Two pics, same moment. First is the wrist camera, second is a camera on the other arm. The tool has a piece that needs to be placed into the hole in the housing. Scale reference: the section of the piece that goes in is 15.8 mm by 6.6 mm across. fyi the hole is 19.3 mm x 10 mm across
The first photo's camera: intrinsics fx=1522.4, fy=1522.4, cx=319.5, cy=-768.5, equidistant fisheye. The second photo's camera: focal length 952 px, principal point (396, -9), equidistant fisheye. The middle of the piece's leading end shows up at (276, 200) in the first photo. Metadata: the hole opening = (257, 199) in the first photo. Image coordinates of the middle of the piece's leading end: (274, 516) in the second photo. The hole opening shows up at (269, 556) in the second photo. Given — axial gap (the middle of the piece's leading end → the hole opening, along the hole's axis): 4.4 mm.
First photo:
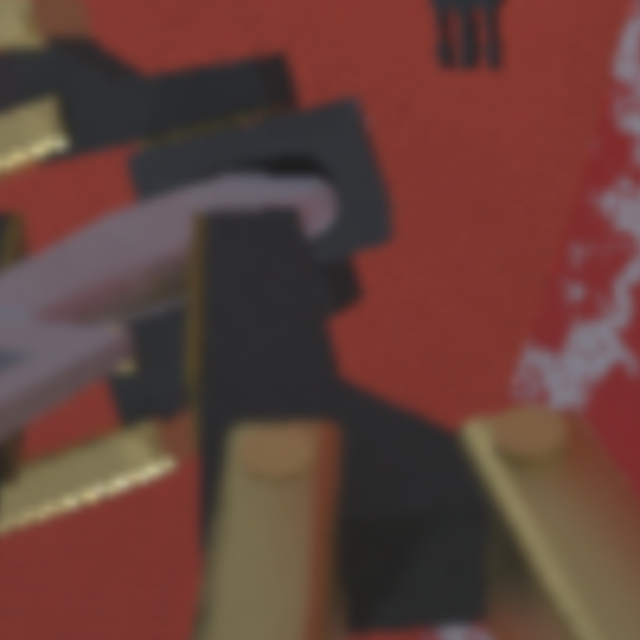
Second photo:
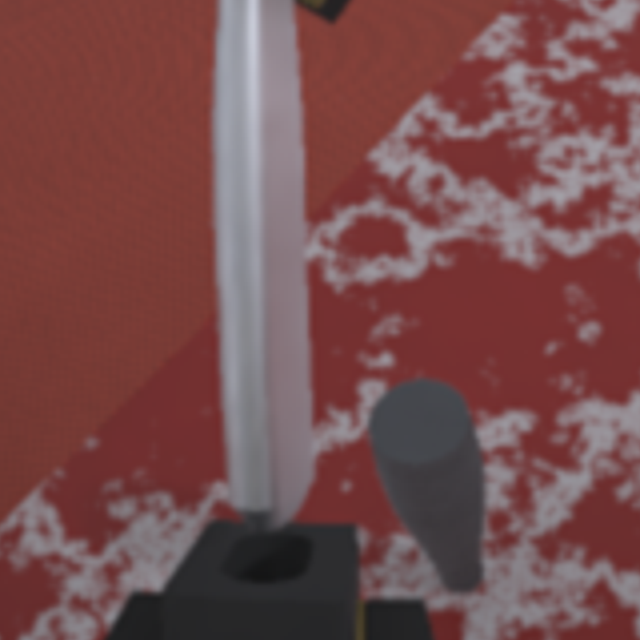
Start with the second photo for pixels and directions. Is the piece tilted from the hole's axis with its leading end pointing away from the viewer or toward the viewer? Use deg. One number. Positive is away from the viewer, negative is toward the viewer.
6

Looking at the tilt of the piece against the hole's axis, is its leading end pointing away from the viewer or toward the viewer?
away

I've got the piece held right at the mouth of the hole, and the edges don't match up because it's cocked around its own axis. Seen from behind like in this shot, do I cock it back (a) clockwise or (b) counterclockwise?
b

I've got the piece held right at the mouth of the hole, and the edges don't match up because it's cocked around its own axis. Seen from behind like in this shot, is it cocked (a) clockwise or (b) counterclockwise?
a

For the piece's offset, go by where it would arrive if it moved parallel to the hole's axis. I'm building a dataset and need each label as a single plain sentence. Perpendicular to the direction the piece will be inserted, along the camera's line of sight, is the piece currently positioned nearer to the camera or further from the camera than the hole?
It is positioned further from the camera.
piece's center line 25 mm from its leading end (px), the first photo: (232, 221)
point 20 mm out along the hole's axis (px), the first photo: (242, 212)
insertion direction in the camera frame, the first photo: [0.05, 0.53, 0.85]
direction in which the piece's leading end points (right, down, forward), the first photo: [0.16, 0.51, 0.85]
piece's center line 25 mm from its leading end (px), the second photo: (264, 320)
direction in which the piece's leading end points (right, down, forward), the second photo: [0.03, 0.99, -0.14]
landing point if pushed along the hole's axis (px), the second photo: (276, 549)
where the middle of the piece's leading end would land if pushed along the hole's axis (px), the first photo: (278, 198)
